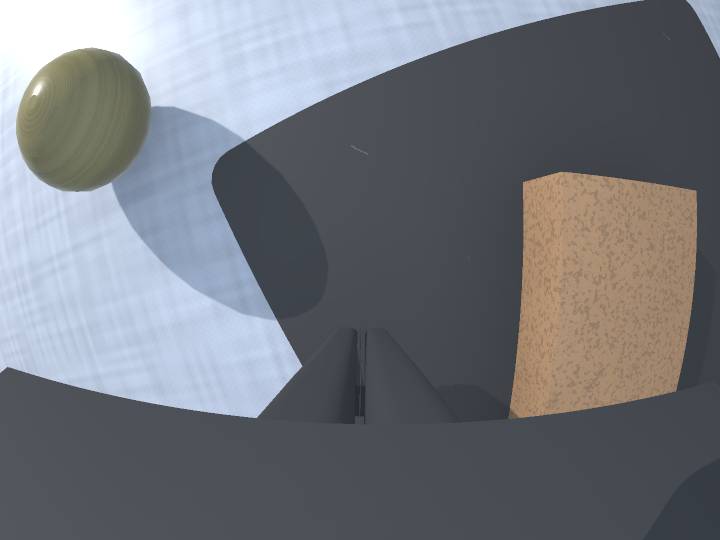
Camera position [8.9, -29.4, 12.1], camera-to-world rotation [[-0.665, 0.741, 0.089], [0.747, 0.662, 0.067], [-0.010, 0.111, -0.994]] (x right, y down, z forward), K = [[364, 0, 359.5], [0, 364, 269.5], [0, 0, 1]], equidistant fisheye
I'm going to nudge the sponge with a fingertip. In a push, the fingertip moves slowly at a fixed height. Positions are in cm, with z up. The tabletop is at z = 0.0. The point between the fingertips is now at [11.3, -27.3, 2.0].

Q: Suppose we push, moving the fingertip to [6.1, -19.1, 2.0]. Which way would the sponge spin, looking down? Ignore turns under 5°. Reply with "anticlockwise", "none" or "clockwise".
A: anticlockwise

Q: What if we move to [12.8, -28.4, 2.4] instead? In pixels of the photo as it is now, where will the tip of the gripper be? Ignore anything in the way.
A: [298, 355]
